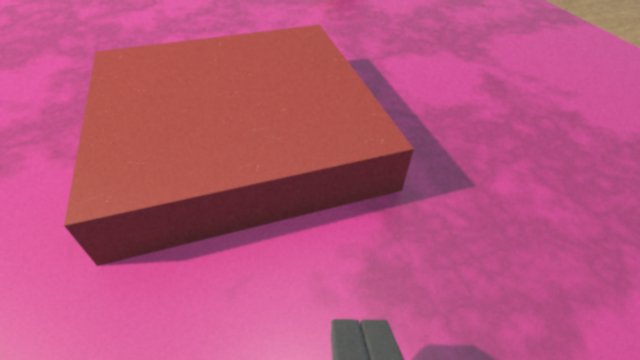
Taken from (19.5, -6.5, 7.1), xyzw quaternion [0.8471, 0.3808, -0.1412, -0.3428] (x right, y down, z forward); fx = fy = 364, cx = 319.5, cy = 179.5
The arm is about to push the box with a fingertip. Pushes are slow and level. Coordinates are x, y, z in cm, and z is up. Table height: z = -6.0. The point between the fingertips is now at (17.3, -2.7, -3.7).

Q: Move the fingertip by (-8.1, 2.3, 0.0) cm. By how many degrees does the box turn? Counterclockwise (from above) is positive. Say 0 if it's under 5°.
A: 0

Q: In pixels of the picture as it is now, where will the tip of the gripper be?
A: (261, 155)
